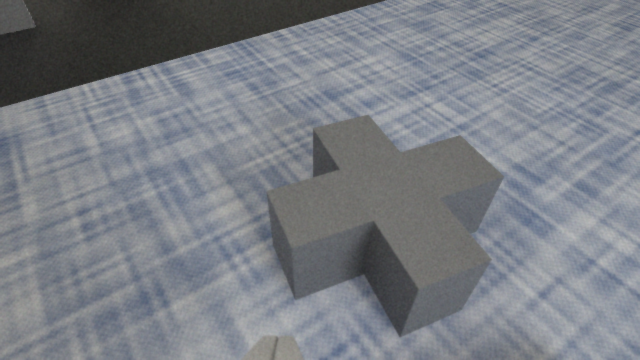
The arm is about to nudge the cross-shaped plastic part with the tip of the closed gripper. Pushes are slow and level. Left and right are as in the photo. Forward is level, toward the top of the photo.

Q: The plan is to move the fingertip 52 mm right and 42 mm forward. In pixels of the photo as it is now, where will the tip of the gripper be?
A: [431, 225]

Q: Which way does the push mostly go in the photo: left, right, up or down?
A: right

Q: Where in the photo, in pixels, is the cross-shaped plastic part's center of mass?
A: [382, 213]

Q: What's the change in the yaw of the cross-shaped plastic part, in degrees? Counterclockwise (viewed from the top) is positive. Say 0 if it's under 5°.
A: 29

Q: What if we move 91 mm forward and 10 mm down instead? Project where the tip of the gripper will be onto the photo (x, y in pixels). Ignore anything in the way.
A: [294, 154]

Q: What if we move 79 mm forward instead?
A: [292, 156]
